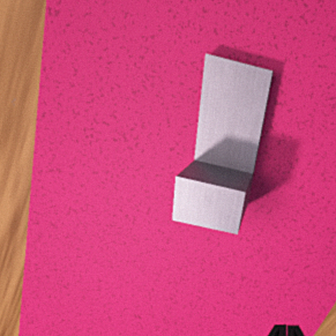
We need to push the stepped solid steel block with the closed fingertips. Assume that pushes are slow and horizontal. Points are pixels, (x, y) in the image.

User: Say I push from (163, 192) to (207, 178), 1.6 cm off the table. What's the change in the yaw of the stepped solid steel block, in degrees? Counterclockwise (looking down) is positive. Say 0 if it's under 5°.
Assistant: 19
